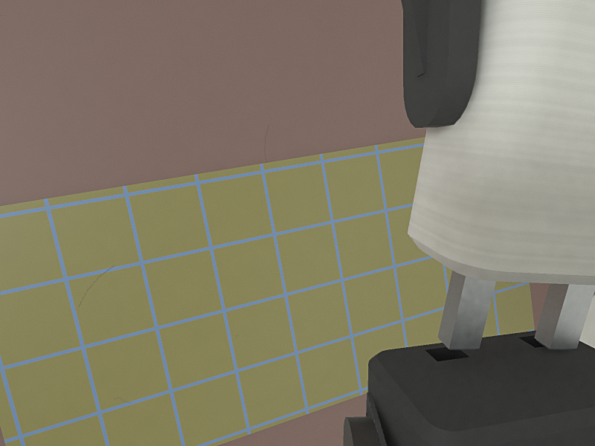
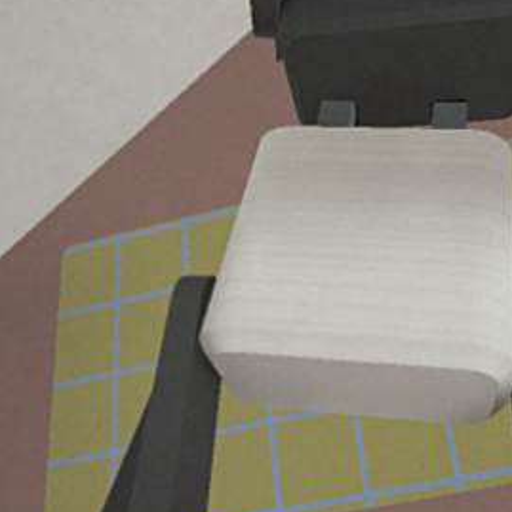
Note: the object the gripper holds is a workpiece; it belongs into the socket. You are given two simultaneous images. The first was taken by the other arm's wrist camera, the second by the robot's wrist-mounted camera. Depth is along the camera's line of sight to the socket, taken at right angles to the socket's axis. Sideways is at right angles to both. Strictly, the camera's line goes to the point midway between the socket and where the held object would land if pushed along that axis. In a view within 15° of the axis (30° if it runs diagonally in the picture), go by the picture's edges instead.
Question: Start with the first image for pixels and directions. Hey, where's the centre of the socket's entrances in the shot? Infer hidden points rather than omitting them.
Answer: [495, 346]
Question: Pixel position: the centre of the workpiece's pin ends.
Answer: [507, 345]
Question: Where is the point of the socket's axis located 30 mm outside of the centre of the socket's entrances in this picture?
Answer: [504, 202]
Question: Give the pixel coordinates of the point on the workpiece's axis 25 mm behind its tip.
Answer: [540, 222]
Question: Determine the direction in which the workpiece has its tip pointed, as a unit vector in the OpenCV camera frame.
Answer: [-0.11, 0.97, 0.23]
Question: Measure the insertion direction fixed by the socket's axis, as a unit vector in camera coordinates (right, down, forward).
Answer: [0.03, 0.99, 0.16]
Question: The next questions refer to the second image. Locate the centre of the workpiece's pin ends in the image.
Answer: [393, 108]
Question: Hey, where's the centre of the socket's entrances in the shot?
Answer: [394, 113]
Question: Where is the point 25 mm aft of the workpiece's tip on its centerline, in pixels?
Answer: [380, 203]
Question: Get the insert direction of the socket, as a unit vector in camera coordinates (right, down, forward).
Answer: [-0.01, -0.88, 0.48]
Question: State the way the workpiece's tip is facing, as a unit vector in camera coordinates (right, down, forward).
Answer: [0.13, -0.83, 0.55]
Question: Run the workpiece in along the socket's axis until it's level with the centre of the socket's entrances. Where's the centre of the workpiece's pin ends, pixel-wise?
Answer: [393, 101]
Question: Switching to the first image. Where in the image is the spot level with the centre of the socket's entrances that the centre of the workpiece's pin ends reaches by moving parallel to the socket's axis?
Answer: [506, 354]
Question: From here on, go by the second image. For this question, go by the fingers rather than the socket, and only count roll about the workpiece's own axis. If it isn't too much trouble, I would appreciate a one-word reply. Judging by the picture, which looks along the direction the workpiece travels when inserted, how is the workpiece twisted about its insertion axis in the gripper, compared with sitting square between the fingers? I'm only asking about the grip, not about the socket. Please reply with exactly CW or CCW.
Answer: CCW
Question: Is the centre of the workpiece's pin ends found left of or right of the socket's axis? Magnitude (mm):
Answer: 0 mm
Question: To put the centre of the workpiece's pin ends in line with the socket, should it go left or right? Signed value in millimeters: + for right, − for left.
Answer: 0
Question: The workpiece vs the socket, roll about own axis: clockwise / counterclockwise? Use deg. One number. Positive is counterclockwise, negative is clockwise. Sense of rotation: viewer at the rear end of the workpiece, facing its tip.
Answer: -0.9
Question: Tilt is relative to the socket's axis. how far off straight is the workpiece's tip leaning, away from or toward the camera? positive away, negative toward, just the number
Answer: +5.3°
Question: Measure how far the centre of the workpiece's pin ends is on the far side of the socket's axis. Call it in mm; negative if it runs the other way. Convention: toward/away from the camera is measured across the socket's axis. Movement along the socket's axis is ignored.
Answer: -3
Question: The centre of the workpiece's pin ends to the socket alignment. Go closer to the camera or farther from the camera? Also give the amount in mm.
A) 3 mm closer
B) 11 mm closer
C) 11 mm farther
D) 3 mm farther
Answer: D
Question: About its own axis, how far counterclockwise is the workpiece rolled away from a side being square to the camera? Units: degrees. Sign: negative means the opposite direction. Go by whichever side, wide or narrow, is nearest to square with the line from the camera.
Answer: 8.4
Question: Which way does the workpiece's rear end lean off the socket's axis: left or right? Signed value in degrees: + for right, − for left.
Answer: -7.1
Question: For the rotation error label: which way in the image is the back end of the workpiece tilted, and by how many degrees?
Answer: Left, 7.1°
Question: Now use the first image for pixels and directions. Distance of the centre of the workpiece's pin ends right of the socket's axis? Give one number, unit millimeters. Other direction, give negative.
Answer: 2
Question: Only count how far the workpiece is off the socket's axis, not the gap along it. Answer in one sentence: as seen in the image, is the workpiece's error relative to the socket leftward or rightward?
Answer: Its error is rightward.
